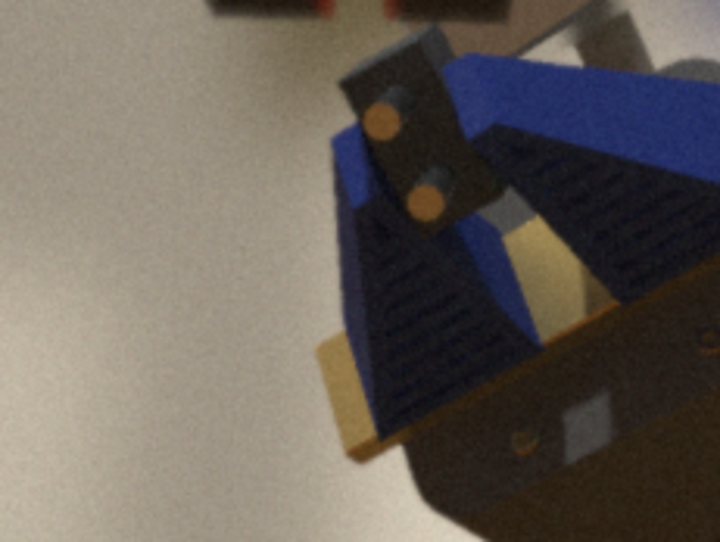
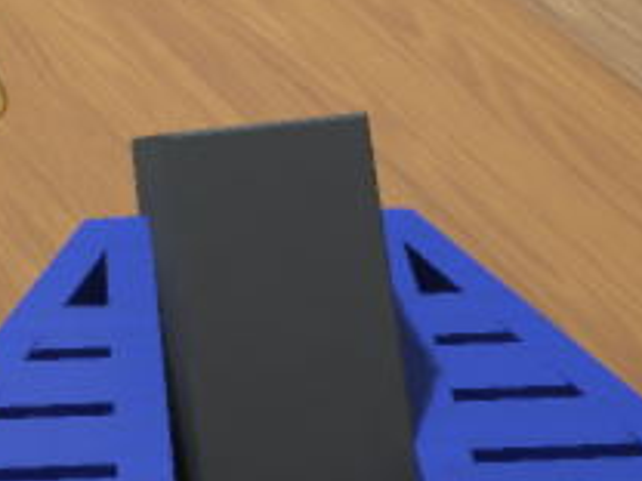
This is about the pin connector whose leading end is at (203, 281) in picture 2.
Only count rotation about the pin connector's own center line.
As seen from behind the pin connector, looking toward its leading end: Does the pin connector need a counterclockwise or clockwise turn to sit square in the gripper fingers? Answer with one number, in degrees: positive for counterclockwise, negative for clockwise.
-4
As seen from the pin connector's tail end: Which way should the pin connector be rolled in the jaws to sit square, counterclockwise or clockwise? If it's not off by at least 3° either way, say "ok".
Clockwise
